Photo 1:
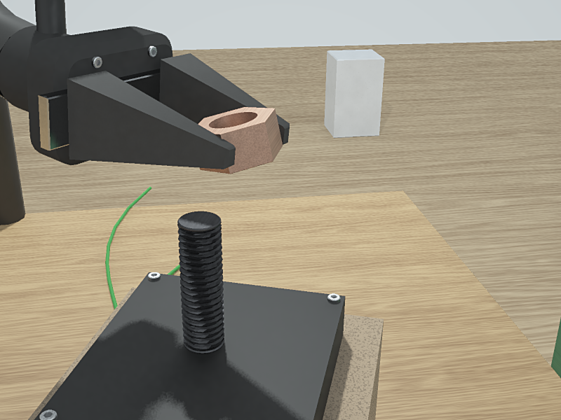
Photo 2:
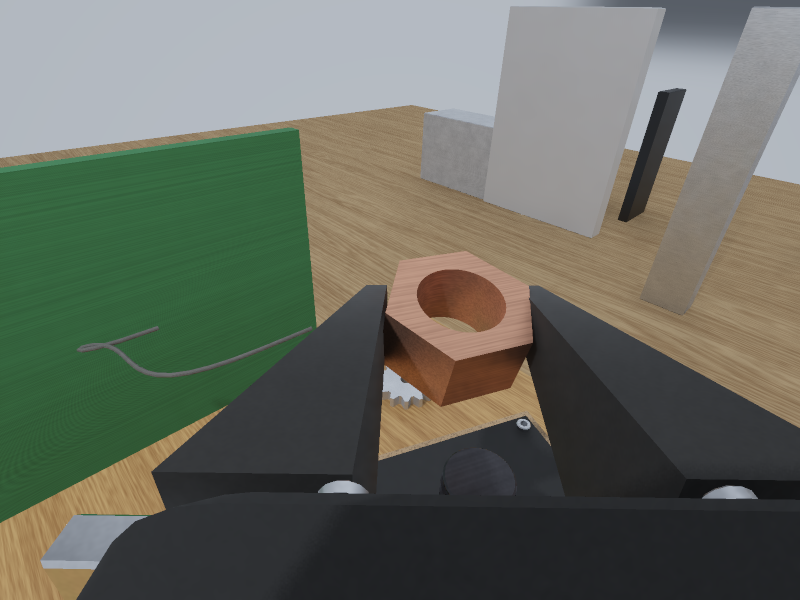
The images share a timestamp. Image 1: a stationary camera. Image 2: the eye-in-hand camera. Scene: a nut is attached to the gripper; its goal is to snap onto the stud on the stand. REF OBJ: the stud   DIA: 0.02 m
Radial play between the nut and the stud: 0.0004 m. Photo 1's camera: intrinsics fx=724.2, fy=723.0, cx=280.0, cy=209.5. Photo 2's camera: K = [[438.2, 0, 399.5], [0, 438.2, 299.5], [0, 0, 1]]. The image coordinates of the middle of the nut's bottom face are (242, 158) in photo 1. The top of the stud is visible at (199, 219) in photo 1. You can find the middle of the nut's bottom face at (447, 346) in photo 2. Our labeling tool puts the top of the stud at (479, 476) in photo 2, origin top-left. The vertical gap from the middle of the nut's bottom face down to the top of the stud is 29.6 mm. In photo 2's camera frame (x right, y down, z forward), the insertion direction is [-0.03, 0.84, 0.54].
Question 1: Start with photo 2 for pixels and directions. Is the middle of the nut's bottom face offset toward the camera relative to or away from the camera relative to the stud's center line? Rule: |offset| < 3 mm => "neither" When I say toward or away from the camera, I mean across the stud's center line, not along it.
Away

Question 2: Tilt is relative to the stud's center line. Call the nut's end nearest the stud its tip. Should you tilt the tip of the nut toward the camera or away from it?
toward

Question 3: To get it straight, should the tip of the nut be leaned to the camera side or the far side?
Lean it 10° to the camera side.
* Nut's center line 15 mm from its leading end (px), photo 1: (234, 124)
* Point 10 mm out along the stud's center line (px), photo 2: (484, 451)
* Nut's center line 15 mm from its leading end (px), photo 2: (459, 304)
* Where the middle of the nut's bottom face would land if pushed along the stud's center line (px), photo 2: (438, 425)
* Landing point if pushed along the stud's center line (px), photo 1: (242, 221)

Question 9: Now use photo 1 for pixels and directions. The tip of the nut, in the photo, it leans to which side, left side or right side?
right

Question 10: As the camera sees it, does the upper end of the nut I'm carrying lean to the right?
No
